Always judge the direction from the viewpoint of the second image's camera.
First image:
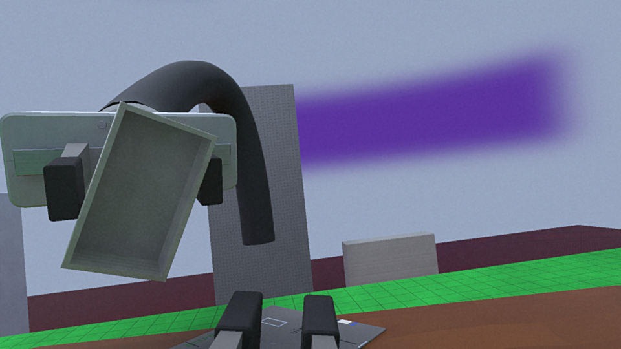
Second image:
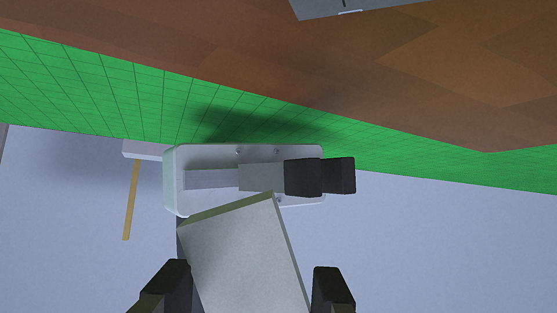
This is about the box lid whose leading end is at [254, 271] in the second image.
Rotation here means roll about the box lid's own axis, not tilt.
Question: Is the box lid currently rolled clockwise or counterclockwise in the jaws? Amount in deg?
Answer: 21° counterclockwise
